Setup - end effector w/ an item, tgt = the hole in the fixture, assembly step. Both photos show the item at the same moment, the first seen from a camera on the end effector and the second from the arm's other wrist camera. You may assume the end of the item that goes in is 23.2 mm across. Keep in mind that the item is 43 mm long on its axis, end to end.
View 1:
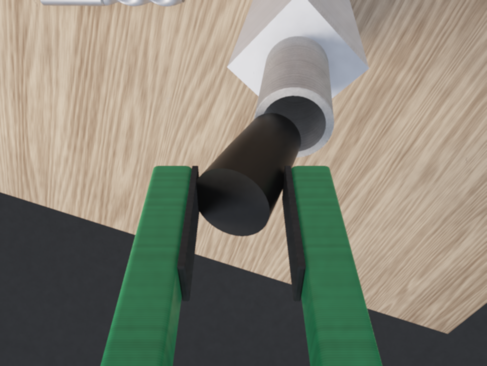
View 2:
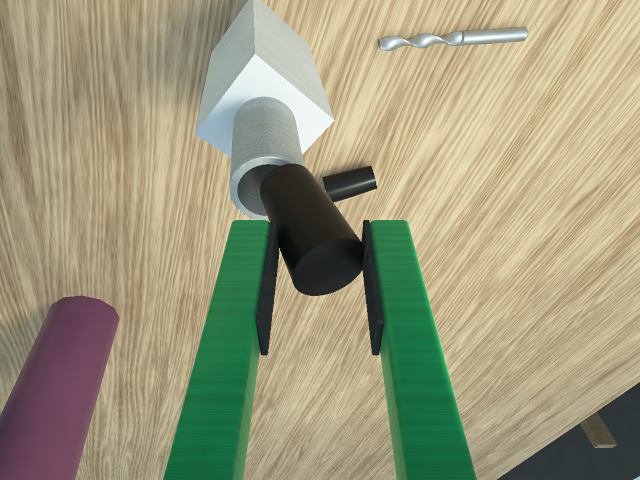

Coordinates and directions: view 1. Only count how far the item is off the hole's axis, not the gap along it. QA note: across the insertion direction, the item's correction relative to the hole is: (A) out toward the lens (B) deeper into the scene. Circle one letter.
A
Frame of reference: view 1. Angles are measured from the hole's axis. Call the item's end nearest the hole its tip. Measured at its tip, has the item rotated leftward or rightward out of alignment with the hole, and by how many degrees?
Rightward, 14°
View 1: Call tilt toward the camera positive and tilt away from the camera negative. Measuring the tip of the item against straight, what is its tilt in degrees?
-3°
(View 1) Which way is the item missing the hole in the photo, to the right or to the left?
It's missing it to the left.
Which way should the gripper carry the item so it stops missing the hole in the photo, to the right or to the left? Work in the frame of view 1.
It should carry it to the right.
